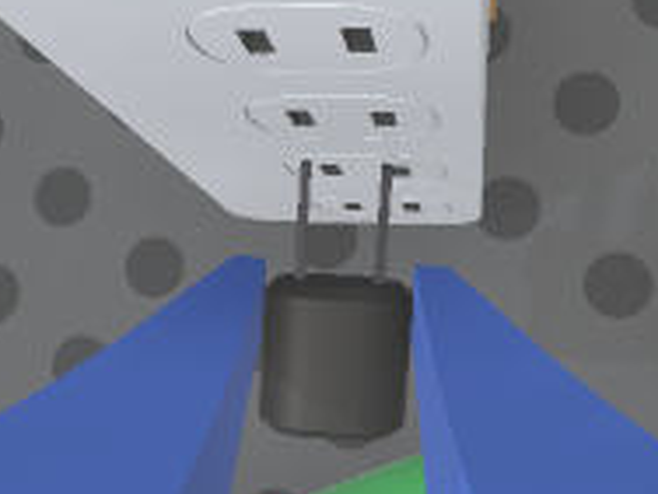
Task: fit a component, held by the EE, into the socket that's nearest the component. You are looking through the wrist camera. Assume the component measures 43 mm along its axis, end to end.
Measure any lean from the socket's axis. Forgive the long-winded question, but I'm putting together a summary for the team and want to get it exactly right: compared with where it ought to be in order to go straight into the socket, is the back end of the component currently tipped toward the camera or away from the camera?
Away
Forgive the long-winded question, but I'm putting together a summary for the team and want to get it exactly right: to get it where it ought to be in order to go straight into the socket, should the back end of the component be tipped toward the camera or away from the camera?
Toward
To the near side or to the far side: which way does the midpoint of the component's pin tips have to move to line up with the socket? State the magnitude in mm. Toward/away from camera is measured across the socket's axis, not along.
5.4 mm to the near side
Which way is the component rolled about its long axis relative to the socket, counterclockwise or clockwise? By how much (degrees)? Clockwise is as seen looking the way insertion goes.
8° clockwise
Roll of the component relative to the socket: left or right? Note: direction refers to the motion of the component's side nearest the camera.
Right
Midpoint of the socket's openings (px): [342, 119]
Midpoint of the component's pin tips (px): [346, 162]
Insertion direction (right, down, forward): [0.06, -0.99, 0.10]
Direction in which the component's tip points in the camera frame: [0.05, -0.98, -0.18]
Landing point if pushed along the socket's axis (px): [348, 128]
